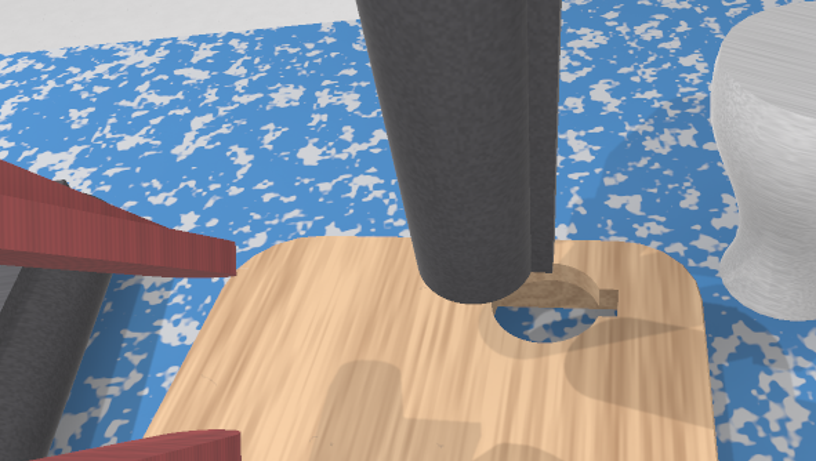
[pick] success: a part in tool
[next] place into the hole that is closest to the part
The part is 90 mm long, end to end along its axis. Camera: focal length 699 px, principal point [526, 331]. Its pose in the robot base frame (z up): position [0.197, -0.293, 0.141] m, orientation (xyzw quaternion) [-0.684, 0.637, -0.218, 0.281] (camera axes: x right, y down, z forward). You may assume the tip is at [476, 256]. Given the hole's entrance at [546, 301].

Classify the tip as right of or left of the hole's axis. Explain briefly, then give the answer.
Tip at [476, 256], hole at [546, 301]
Gap along the axis ≈ 23.3 mm
Pushed straight in, it lands at [488, 340]
Its miss has a component of 61.3 px left
Scale that way ≈ 4.73 px/mm
Offset = 61.3 / 4.73 = 13.0 mm
Answer: Left
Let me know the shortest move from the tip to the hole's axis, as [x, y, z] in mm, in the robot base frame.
[11.6, -11.1, 0.0]
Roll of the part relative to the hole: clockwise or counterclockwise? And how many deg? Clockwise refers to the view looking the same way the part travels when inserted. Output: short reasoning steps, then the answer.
Across its tip, its midline runs from [409, 252] to [543, 260]
Matched to the hole, that would run from [409, 252] to [543, 260]
So it's rolled about 0°
Answer: 0 degrees
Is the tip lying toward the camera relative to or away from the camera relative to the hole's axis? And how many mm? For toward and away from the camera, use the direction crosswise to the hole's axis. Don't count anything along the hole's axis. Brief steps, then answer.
Tip at [476, 256], hole at [546, 301]
Gap along the axis ≈ 23.3 mm
Pushed straight in, it lands at [488, 340]
Its miss has a component of 33.0 px toward the camera
Scale that way ≈ 3.48 px/mm
Offset = 33.0 / 3.48 = 9.5 mm
Answer: Toward, 9.5 mm
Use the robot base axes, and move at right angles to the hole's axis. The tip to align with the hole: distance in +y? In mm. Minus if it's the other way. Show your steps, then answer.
Move right ≈ 13.0 mm, along [0.17, -0.98, 0.00]
Move away from the camera ≈ 9.5 mm, along [0.98, 0.17, 0.00]
y: 13.0 × -0.98 + 9.5 × 0.17 = -11.1 mm
Answer: -11.1
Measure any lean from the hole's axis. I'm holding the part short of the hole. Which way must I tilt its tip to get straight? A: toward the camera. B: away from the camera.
A
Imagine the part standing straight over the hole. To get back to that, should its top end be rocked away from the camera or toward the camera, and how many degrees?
Away from the camera, 9 degrees.
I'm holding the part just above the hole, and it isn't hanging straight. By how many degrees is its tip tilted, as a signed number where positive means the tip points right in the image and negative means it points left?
-2°
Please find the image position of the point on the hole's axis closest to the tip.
[541, 216]
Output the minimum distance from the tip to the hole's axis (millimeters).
16.1 mm
